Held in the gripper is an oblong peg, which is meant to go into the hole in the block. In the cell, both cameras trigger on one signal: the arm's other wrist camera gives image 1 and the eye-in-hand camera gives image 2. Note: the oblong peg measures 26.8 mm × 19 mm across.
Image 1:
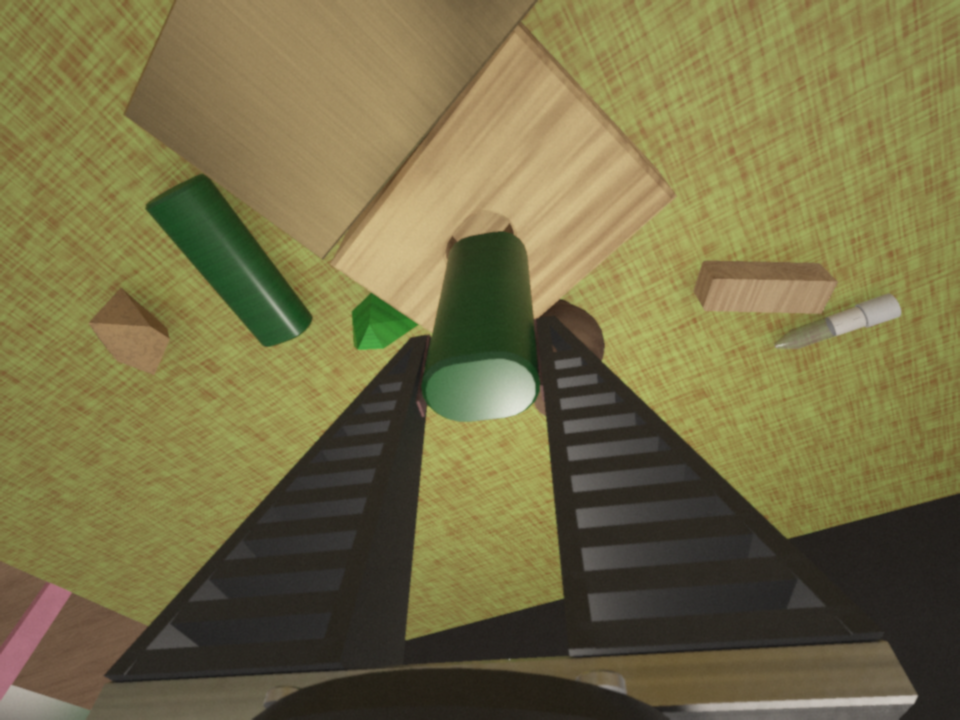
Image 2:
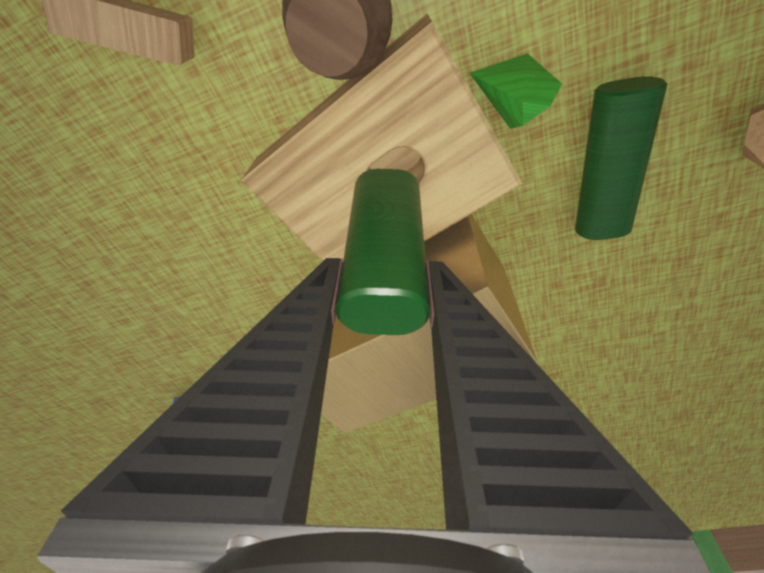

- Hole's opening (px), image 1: [479, 246]
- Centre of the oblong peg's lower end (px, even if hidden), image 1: [487, 258]
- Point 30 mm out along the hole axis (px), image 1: [477, 291]
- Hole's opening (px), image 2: [395, 175]
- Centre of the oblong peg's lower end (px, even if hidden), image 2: [387, 188]
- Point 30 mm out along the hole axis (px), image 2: [395, 209]
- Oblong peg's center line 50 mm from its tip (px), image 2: [384, 268]
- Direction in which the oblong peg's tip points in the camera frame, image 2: [0.03, -0.68, 0.73]
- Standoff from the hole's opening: 1.13 cm
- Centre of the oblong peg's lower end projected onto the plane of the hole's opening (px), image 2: [387, 177]
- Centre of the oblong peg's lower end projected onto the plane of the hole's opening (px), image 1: [488, 243]
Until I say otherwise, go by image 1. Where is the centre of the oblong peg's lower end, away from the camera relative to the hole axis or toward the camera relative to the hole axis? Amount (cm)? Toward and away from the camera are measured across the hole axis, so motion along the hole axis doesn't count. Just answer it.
Toward, 0.14 cm
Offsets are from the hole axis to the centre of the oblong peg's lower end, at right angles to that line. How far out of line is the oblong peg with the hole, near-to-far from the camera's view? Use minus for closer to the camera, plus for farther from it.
-1.4 mm
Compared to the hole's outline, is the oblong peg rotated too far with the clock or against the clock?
with
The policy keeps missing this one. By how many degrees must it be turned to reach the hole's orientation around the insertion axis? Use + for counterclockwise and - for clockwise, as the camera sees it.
37.9°
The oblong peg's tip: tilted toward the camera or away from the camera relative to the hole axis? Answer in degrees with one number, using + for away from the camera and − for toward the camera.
3.7
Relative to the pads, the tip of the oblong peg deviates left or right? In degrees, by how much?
Left, 0.1 degrees
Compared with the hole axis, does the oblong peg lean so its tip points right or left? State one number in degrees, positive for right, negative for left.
0.8
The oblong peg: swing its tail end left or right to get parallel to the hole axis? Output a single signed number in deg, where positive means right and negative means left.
0.8
